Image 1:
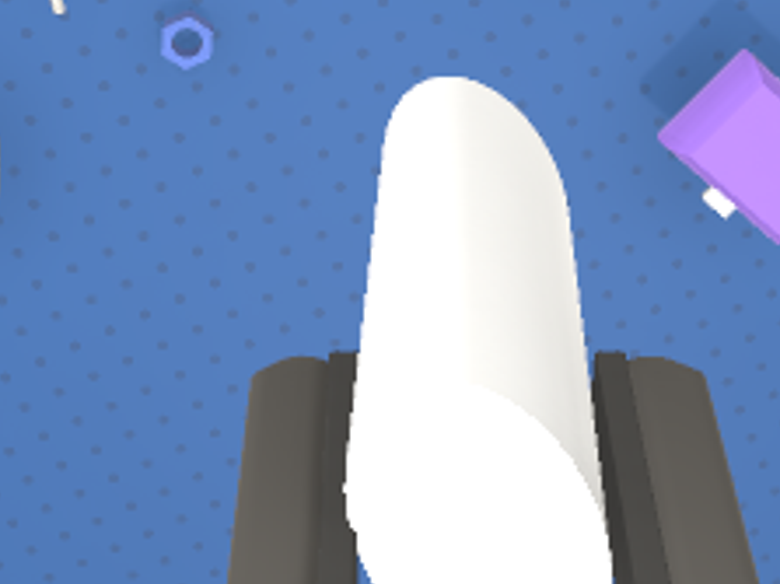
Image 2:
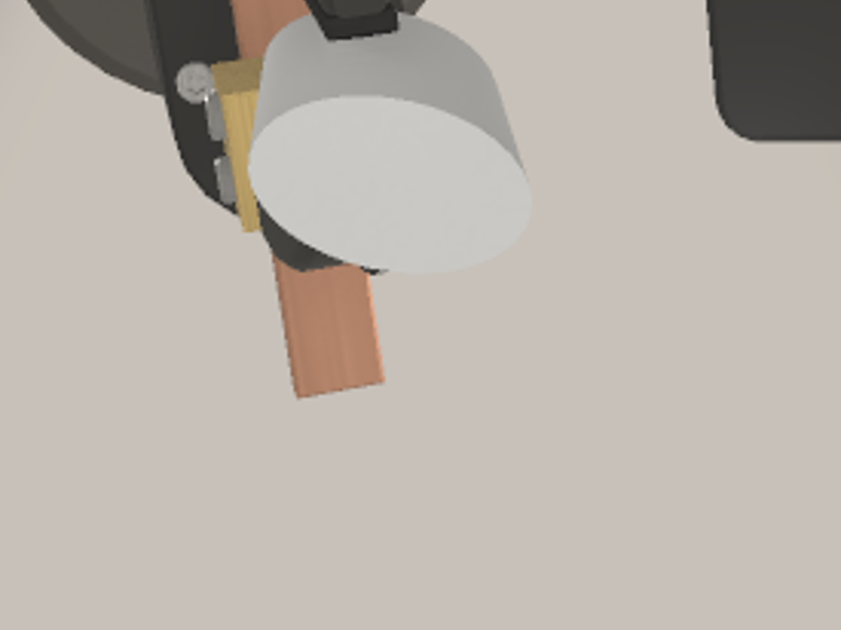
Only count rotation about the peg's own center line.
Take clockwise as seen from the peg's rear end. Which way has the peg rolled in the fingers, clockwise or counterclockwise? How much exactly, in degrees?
Counterclockwise, 20°
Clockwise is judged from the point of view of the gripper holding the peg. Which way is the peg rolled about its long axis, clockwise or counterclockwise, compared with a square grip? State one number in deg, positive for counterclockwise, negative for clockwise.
+20
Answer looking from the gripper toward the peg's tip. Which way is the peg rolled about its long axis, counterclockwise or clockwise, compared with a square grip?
Counterclockwise
